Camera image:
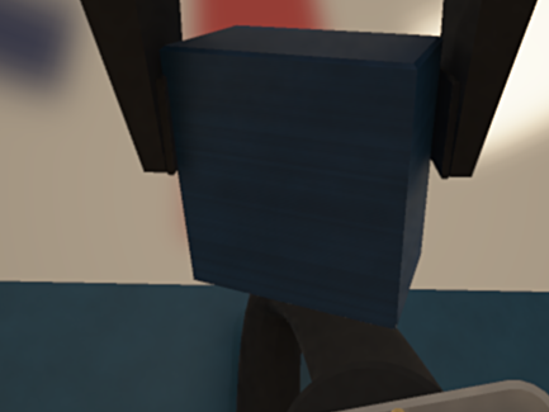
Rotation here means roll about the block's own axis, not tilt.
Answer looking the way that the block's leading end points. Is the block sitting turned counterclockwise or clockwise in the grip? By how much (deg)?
Clockwise, 20°

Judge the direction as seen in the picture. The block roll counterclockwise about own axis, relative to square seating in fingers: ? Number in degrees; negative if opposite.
-20
